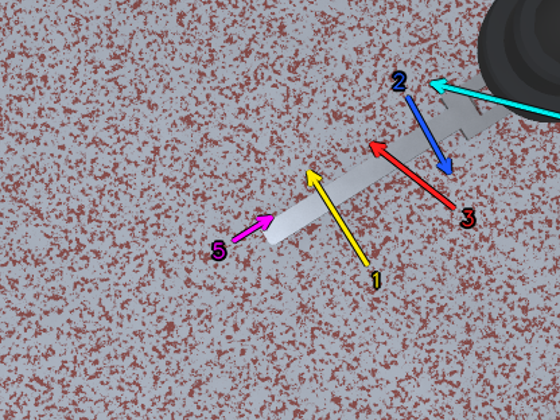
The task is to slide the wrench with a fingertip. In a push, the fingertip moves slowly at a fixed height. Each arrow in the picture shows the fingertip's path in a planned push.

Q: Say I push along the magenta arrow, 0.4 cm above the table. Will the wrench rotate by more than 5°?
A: No
